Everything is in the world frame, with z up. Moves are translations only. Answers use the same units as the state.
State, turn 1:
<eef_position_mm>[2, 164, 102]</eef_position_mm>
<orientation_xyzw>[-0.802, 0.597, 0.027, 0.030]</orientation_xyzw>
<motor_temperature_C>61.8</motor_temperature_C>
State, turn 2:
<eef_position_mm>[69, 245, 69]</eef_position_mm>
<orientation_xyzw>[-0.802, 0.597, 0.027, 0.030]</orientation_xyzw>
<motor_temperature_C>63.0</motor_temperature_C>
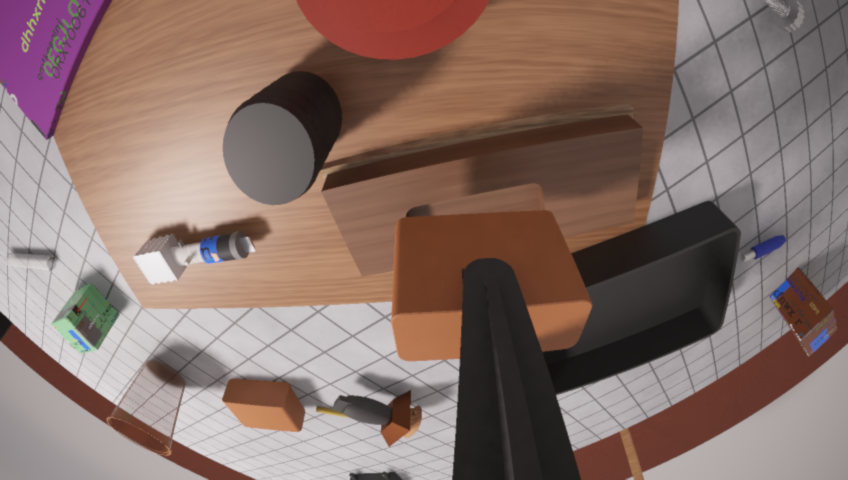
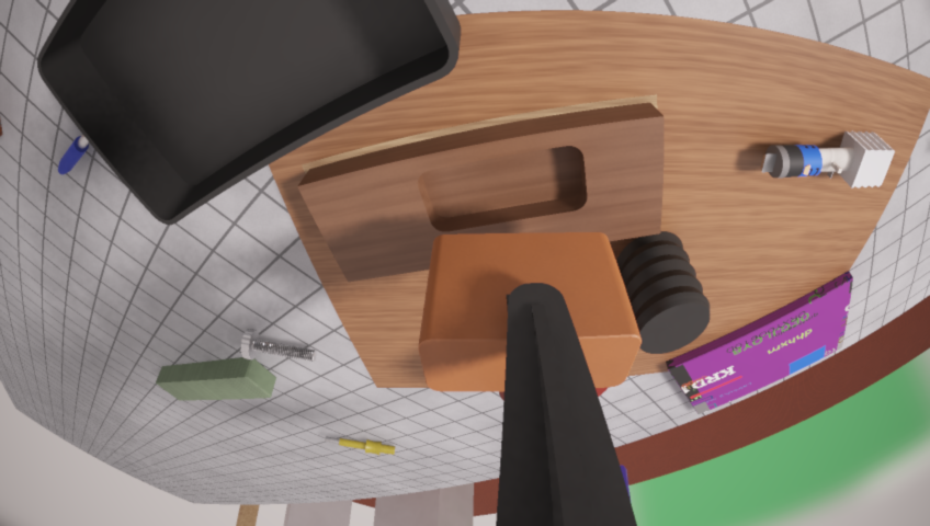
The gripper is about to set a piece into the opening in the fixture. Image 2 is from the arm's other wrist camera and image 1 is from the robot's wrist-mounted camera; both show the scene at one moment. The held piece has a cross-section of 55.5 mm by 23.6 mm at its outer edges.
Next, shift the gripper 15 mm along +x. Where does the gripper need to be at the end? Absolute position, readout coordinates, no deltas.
[84, 245, 69]
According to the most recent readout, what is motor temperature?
63.0 C
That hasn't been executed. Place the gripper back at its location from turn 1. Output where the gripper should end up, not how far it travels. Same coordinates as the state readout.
[2, 164, 102]
